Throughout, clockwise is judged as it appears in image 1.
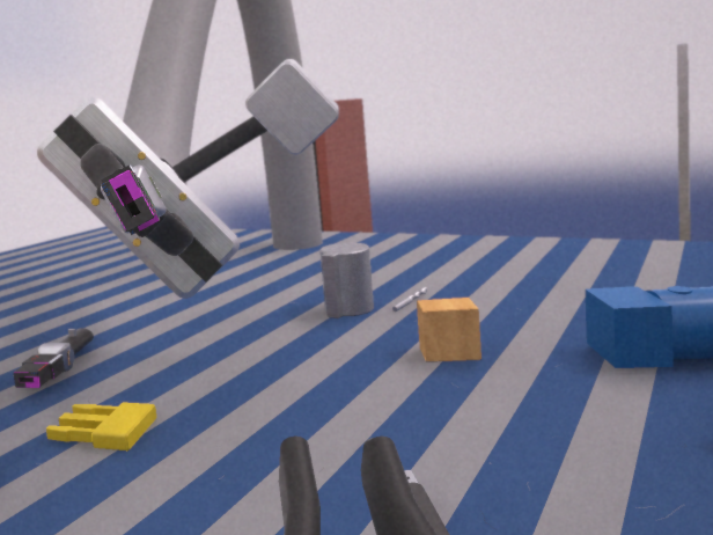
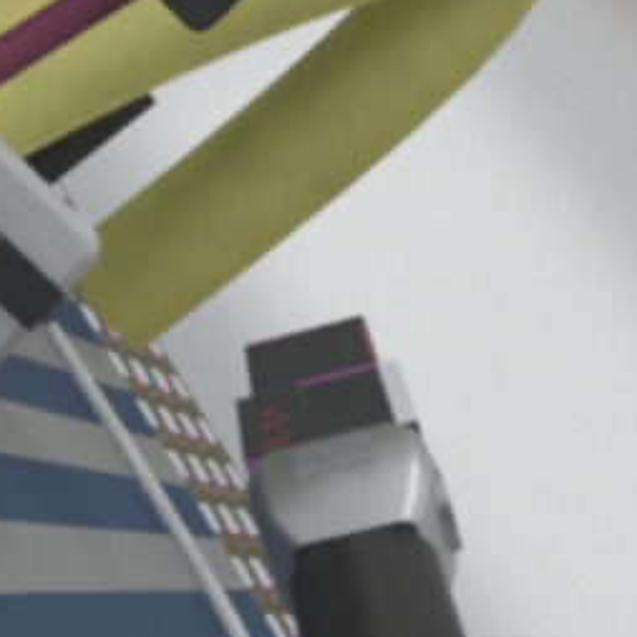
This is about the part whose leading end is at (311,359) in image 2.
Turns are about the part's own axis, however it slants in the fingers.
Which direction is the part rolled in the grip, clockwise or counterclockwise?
clockwise
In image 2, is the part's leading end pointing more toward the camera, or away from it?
away
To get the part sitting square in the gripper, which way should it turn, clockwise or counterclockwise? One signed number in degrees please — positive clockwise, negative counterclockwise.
-17
